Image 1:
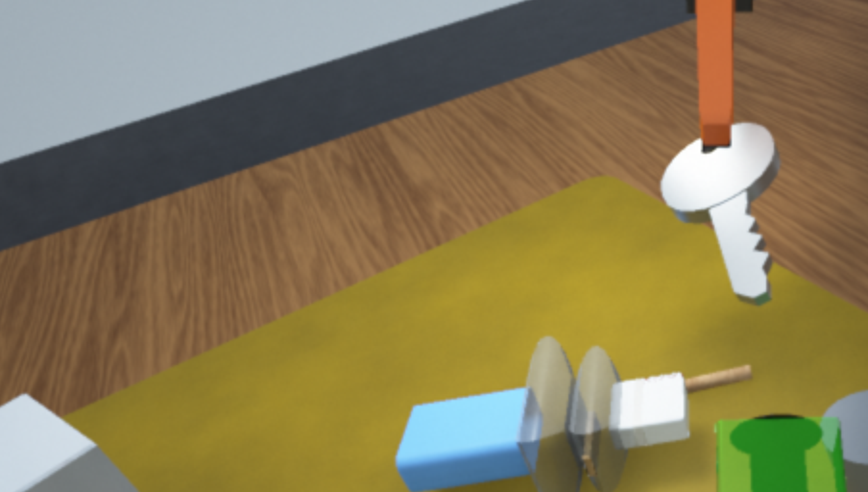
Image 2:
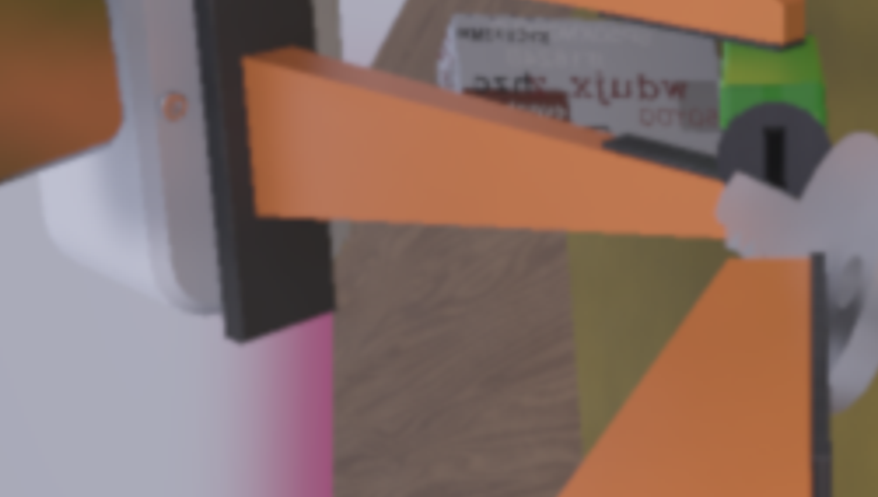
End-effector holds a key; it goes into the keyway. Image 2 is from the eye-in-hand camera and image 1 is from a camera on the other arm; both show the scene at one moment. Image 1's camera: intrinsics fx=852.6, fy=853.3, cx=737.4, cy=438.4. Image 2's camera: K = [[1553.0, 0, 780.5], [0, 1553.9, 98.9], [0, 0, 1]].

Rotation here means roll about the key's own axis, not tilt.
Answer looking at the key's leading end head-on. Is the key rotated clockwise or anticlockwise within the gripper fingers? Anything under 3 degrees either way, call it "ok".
anticlockwise
